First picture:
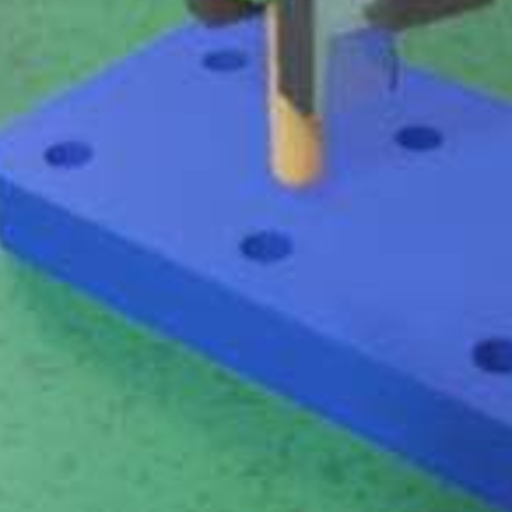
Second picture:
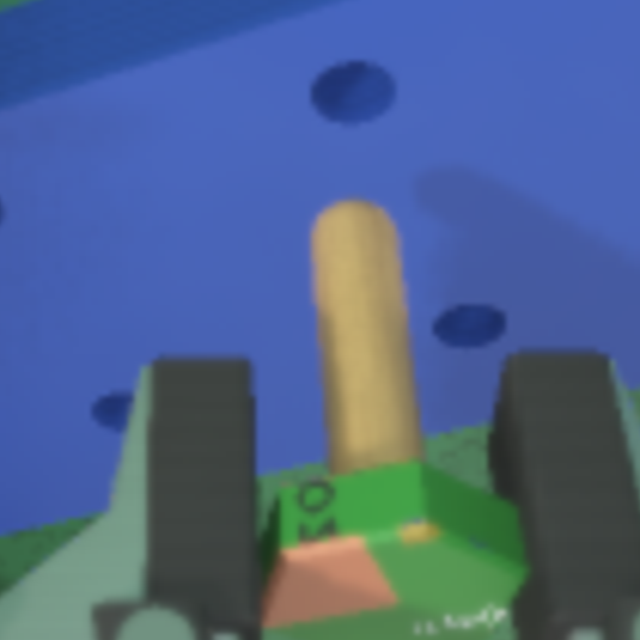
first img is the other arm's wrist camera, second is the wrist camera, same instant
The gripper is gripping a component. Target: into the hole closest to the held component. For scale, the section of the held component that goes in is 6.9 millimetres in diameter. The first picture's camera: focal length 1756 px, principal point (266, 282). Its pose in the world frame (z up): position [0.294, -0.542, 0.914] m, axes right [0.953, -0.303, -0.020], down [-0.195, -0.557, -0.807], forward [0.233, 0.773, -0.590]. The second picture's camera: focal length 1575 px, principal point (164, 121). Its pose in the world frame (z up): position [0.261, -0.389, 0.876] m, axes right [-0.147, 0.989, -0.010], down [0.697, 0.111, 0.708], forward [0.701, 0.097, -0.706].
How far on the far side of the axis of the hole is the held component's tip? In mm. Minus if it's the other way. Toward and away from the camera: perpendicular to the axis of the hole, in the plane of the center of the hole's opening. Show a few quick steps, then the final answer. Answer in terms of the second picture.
The second picture: leading end at (351, 210), hole at (353, 93)
The first picture: leading end at (299, 182), hole at (266, 246)
Let g be the gap along the axis, d the offset away from the second picture's camera, and s the offset to the right in the second picture
s ≈ -1.1 mm
In the second picture it looks 9.4 mm out along the axis: 0.7 g + 0.71 d = 9.4
In the first picture it looks 4.4 mm across the axis (right is positive): 0.83 d - 0.56 s = 4.4
Solving: g = 8.8 mm, d = 4.6 mm
Answer: +4.6
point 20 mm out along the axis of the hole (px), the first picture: (263, 114)
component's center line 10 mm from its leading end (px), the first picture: (298, 115)
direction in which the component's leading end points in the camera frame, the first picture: [0.02, 0.81, 0.59]
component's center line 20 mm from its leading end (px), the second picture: (371, 417)
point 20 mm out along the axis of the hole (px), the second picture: (373, 281)
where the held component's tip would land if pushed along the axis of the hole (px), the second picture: (343, 133)
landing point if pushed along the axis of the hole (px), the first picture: (299, 238)
